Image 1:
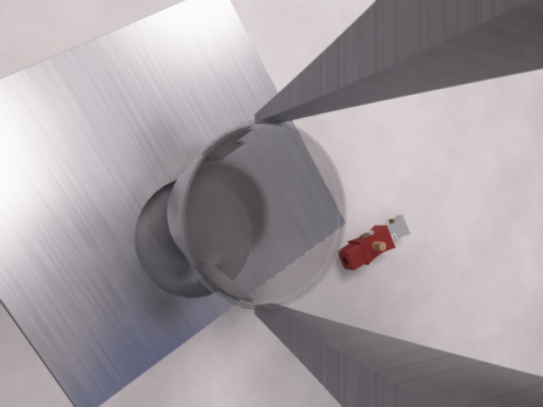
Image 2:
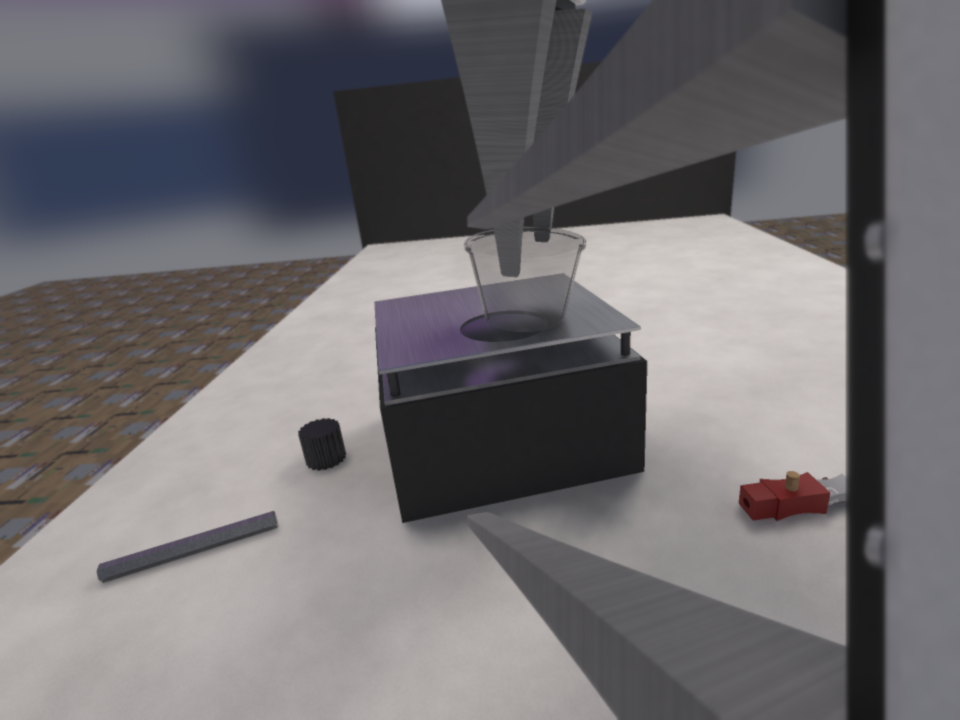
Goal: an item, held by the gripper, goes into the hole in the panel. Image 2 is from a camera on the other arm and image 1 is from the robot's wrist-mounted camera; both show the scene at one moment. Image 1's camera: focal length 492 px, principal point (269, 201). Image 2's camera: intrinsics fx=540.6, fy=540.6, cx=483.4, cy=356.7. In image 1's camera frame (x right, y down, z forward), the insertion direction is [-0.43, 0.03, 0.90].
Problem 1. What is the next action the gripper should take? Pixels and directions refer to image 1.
Tilt the item's rear end 4° closer to the camera, pivoting on its leading end. Move the item 9.9 mm down in the image and 8.6 mm closer to the camera. Then slide it straight in.
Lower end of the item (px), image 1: (219, 212)
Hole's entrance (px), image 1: (196, 237)
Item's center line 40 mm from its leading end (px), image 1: (270, 214)
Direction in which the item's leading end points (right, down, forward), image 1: [-0.49, 0.00, 0.87]
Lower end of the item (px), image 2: (524, 315)
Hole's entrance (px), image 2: (503, 325)
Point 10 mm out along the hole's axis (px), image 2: (502, 306)
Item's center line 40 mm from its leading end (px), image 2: (524, 241)
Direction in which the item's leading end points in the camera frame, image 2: [0.04, 0.89, 0.45]
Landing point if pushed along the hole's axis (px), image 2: (525, 319)
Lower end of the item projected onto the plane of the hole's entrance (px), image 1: (218, 212)

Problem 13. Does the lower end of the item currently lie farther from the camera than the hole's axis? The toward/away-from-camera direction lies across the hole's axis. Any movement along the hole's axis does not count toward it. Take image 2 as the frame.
Yes

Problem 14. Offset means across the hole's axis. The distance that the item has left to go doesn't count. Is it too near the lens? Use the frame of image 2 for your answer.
No
